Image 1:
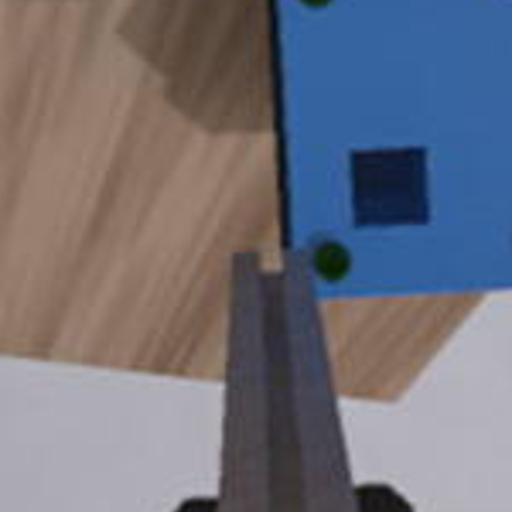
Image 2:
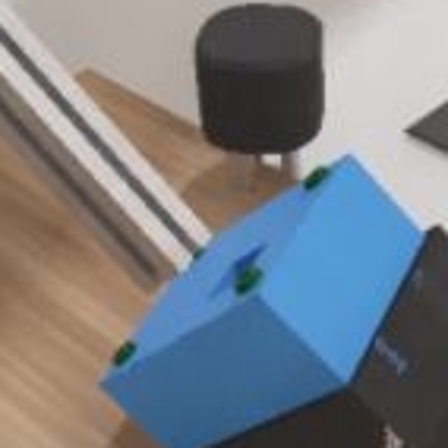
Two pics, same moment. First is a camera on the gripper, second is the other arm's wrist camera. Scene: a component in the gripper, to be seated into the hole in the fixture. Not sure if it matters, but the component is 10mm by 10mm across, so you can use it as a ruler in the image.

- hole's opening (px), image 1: (389, 187)
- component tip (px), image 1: (272, 288)
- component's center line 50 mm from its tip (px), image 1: (284, 468)
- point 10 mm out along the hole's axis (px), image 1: (395, 203)
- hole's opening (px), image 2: (237, 271)
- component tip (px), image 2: (179, 265)
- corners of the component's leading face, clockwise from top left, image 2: (176, 259), (212, 235), (182, 273), (146, 296)
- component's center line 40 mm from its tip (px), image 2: (8, 77)
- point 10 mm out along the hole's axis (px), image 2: (197, 231)
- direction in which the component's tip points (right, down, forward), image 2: [0.61, 0.70, 0.38]
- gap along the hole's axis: 12 mm
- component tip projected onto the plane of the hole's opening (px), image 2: (229, 316)
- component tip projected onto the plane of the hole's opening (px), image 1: (274, 262)
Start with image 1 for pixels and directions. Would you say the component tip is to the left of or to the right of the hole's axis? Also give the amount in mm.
left, 16 mm
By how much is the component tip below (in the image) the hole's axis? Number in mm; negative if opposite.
11
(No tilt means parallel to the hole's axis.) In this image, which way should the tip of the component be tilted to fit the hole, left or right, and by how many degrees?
Right, 2.6 degrees
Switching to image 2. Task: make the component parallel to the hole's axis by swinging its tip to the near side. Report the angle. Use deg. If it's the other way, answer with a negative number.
-1.6
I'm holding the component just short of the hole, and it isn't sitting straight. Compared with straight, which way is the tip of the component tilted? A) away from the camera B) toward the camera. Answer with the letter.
B
